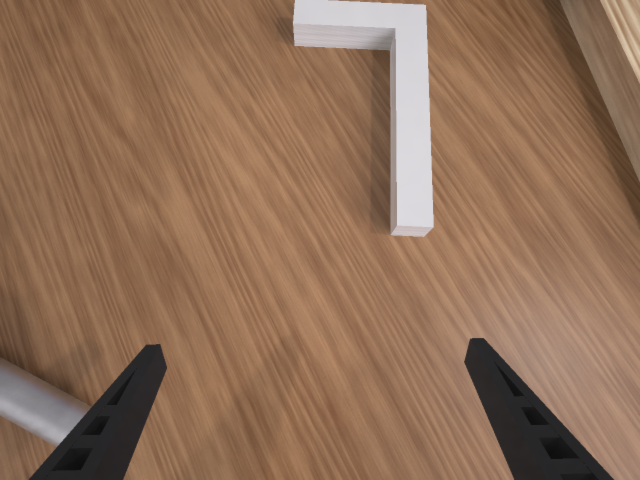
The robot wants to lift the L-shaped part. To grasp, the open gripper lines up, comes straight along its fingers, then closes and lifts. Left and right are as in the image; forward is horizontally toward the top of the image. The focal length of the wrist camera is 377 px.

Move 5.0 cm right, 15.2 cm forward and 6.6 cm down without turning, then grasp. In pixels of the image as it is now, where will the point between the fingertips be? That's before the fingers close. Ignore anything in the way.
[409, 61]

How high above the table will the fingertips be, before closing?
1.2 cm

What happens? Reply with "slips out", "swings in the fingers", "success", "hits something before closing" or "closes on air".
success
